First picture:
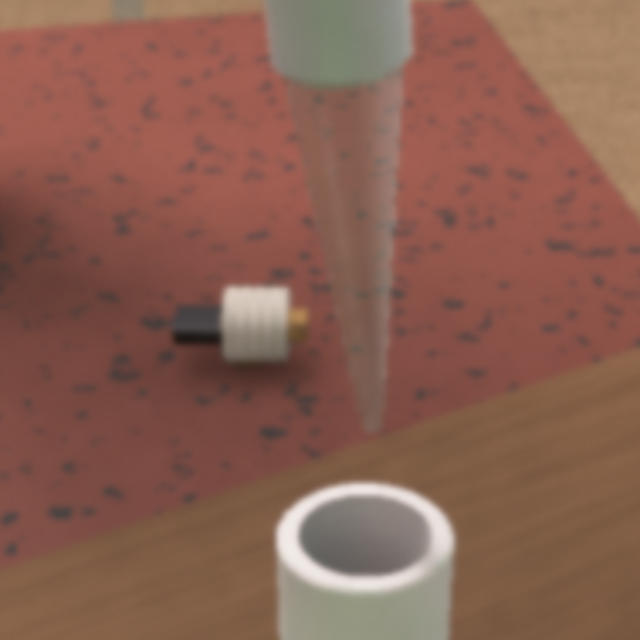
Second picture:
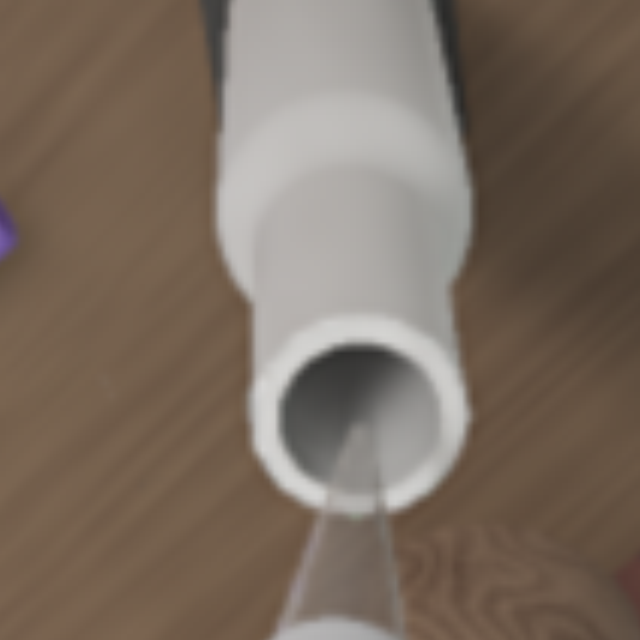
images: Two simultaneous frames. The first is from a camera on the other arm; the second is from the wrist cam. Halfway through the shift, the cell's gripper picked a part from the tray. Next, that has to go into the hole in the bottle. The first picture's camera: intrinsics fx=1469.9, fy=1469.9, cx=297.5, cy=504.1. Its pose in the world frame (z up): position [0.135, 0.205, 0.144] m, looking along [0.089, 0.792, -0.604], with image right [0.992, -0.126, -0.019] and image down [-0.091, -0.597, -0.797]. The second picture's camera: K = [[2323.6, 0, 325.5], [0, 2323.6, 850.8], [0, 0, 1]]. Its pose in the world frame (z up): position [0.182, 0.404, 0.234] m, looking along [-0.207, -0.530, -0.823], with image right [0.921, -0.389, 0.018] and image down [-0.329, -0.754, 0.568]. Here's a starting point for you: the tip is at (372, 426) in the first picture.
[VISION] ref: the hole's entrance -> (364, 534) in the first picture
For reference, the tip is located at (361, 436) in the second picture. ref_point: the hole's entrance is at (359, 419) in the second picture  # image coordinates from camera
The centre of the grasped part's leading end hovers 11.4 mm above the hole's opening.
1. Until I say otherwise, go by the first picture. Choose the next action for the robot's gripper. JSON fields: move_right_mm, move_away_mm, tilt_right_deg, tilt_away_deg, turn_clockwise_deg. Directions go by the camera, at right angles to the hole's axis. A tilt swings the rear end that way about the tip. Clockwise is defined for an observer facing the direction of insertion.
{"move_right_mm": -0.6, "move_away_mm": -3.6, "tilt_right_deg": 5, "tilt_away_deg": 1, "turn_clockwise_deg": 0}
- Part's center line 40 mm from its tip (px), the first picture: (341, 47)
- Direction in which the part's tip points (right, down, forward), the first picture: [0.10, 0.79, 0.61]
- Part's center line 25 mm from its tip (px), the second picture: (346, 590)
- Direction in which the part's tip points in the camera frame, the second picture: [0.06, -0.59, 0.80]
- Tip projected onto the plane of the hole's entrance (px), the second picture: (357, 380)
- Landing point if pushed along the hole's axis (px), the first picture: (371, 513)

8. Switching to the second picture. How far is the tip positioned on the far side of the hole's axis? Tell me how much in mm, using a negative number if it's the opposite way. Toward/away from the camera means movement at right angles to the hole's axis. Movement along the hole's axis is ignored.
-3.6

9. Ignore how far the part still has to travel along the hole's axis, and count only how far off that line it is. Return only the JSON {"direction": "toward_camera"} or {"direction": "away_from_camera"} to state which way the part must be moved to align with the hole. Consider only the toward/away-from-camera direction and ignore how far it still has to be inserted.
{"direction": "away_from_camera"}
